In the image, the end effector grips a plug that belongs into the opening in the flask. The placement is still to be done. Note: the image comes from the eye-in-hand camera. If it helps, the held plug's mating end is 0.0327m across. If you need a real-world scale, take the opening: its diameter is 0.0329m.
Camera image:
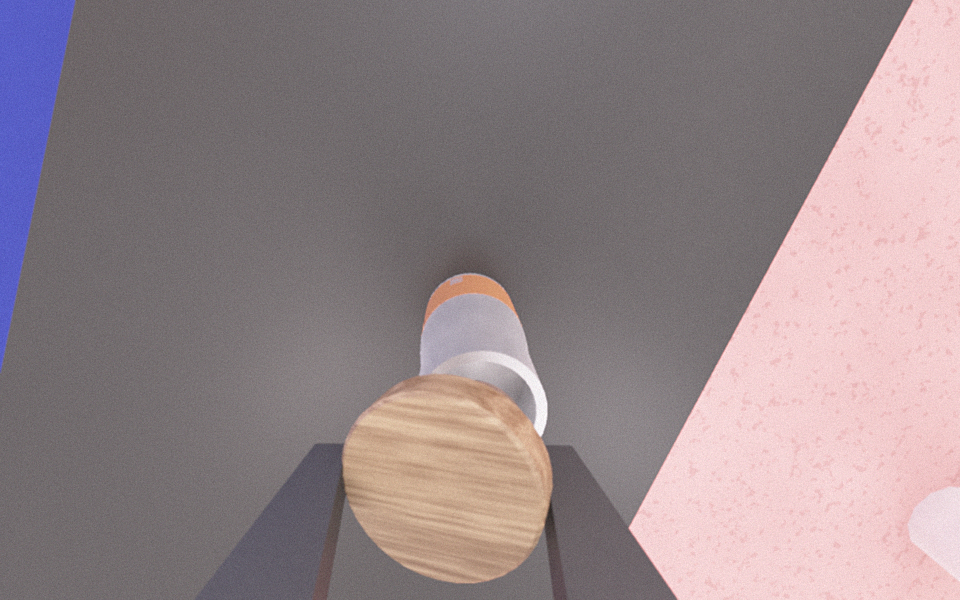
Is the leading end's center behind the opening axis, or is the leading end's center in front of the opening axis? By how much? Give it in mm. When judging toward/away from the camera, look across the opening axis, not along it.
4.3 mm in front
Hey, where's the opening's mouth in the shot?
(481, 413)
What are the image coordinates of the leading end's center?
(476, 427)
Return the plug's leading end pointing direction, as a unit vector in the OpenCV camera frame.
[0.28, -0.25, 0.93]
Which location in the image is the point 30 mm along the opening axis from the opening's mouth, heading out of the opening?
(487, 472)
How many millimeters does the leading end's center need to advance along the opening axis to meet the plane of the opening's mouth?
15.4 mm
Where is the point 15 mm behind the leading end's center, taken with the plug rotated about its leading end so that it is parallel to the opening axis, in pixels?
(478, 458)
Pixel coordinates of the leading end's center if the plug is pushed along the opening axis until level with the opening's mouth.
(473, 401)
